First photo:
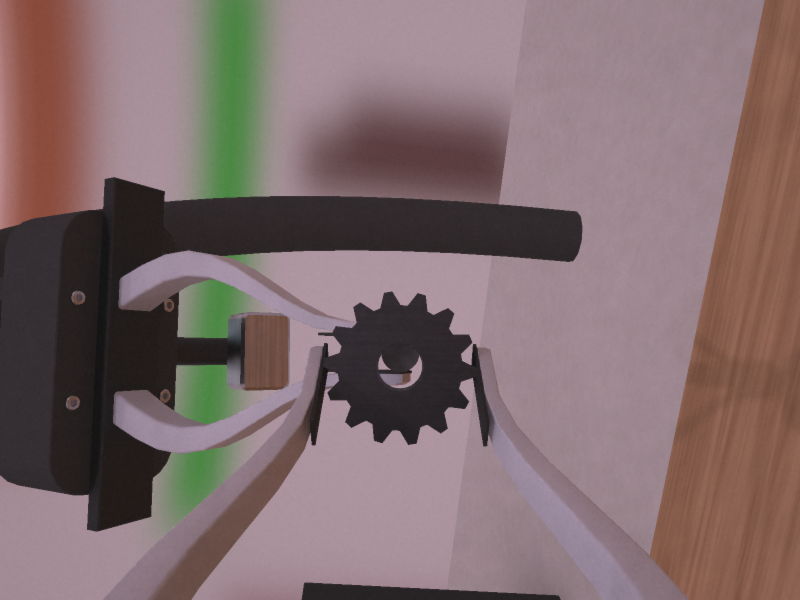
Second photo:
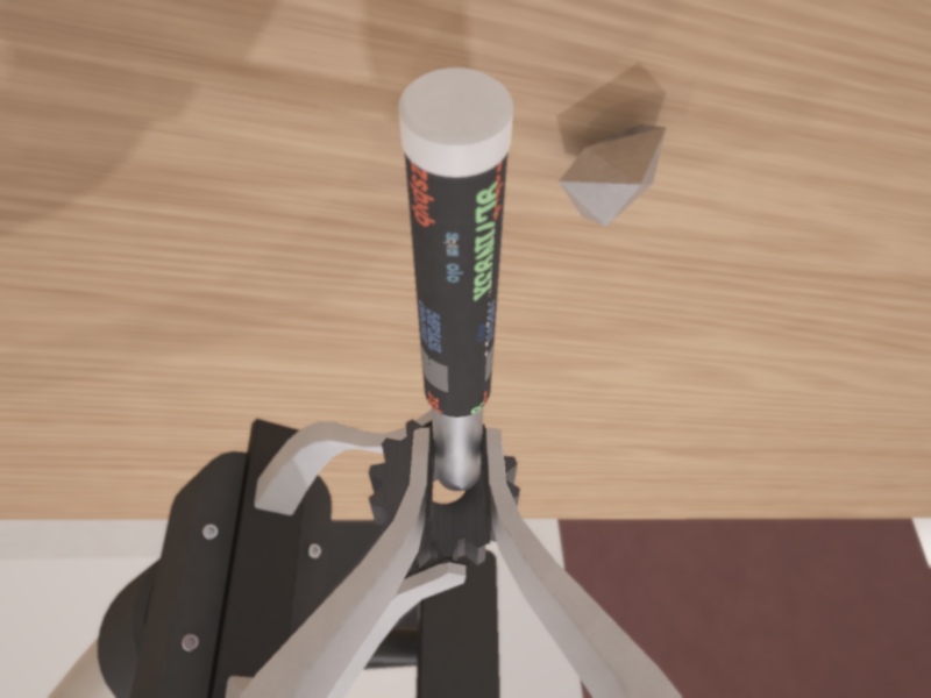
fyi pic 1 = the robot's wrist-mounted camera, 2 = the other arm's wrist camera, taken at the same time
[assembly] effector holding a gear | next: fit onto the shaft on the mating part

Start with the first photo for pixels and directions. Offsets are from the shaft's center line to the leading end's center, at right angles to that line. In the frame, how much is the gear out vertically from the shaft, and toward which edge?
3.1 mm, toward the bottom edge
